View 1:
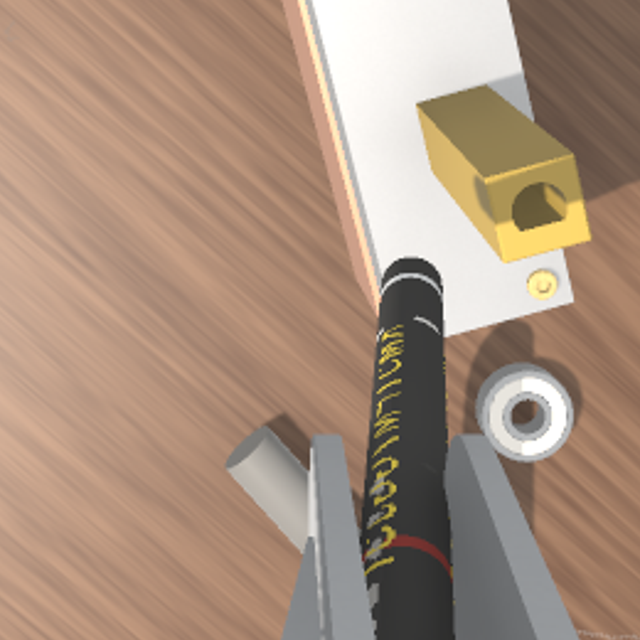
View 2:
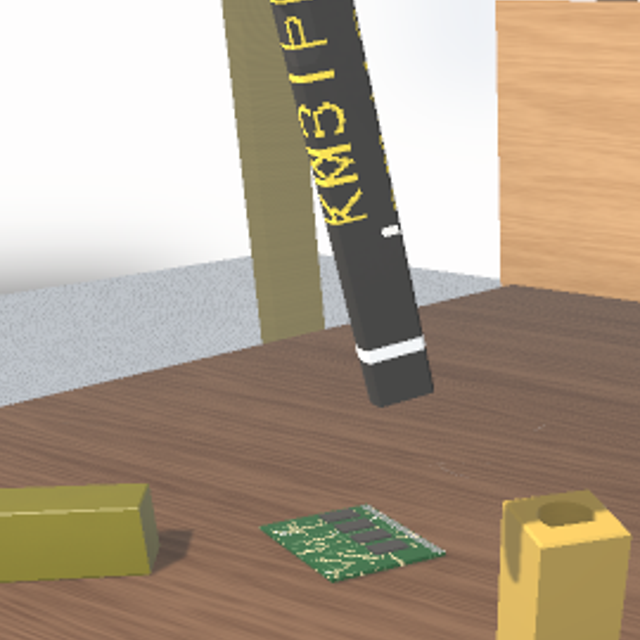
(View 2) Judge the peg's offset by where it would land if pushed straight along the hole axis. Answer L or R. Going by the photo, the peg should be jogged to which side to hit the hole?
R
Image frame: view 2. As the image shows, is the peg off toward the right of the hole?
No
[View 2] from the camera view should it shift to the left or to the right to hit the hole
to the right
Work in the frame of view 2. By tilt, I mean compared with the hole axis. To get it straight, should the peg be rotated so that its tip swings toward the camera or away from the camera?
Toward the camera
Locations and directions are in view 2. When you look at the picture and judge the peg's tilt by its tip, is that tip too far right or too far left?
The tip is too far right.
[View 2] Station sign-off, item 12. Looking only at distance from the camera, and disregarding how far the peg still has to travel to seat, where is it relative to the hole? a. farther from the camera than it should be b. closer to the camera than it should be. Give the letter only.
b
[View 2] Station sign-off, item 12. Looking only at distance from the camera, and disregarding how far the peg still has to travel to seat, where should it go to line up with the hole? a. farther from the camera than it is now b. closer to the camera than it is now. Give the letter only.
a
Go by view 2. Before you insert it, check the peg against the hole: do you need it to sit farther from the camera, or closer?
Farther
